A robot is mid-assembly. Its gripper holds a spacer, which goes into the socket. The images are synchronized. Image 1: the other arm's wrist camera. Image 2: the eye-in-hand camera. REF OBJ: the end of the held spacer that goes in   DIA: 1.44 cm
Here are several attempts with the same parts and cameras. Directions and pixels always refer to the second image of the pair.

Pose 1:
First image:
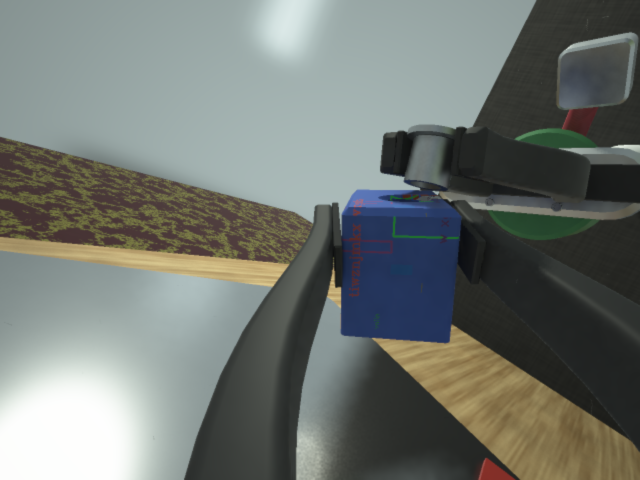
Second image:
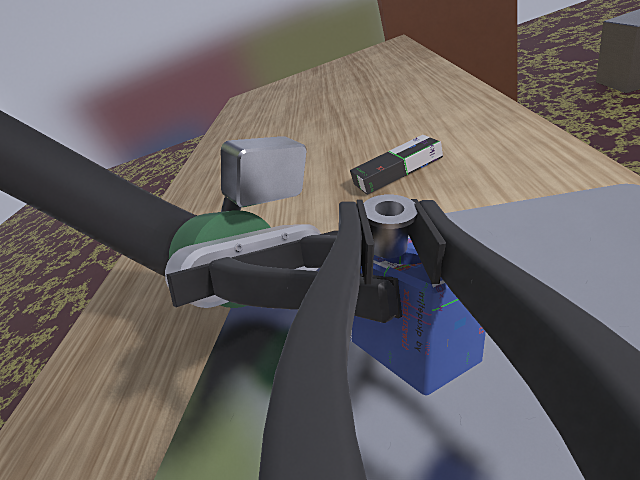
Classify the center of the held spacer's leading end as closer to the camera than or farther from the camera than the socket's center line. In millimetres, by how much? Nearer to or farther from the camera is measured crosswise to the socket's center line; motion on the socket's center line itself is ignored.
2.5 mm closer

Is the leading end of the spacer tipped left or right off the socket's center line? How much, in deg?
1.6° left

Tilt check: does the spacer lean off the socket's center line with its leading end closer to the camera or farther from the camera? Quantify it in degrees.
18.4° farther

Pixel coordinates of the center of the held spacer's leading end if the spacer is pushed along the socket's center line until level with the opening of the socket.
[387, 257]

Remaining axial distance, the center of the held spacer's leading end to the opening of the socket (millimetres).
4.5 mm

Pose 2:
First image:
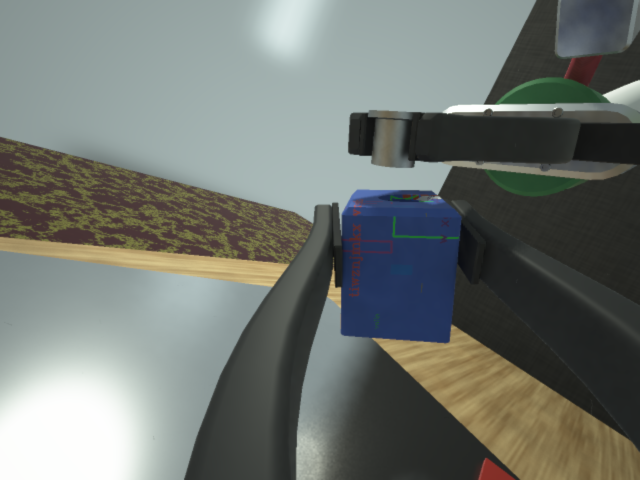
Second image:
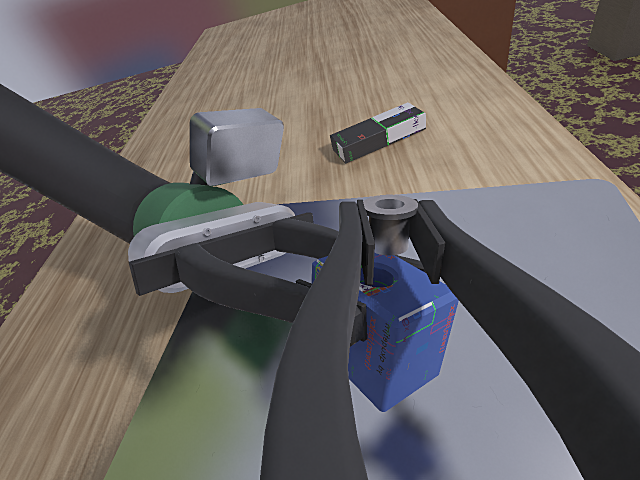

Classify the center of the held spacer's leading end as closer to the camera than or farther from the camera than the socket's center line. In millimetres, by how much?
3.0 mm farther

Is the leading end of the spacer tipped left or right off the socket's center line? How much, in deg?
5.8° right

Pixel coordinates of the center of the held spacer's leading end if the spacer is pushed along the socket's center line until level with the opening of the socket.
[384, 271]

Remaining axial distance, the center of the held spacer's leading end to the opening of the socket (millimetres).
11.0 mm

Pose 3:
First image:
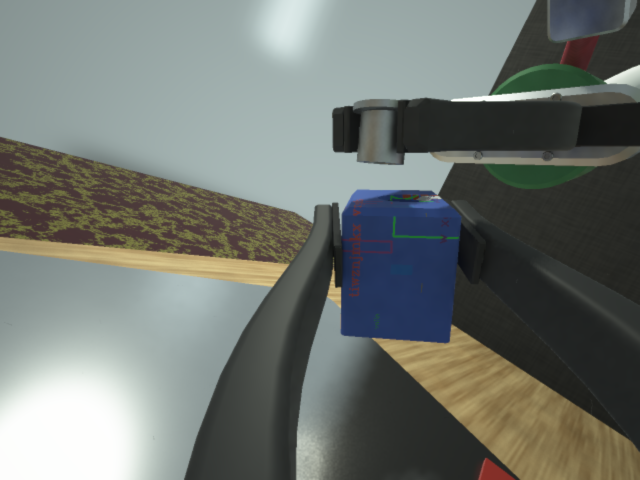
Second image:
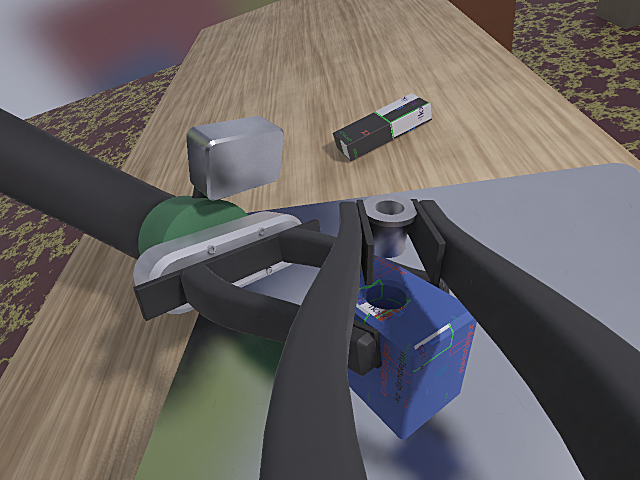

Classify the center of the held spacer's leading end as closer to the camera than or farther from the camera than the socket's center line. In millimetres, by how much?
13.3 mm farther

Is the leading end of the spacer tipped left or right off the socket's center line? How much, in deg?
1.2° left

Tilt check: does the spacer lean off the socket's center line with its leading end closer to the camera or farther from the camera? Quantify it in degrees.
6.6° farther

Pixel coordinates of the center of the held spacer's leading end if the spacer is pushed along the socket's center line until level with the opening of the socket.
[383, 273]

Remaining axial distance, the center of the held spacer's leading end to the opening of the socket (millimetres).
12.1 mm

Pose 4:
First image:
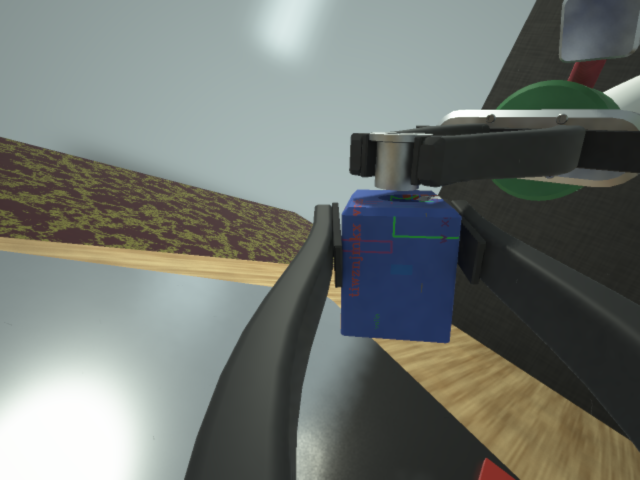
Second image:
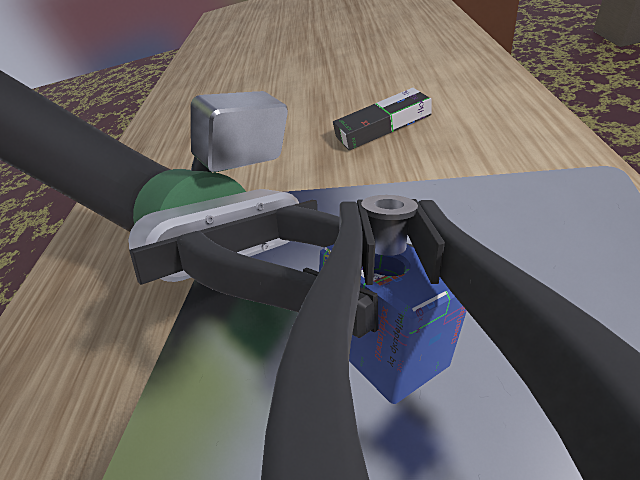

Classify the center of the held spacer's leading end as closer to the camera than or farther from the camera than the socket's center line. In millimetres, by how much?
4.6 mm farther

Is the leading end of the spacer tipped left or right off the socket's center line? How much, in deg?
4.1° right

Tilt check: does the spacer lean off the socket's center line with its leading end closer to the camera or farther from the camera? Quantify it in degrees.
0.9° closer

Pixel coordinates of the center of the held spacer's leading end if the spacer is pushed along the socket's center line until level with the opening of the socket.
[384, 255]

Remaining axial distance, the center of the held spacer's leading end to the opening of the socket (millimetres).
4.2 mm
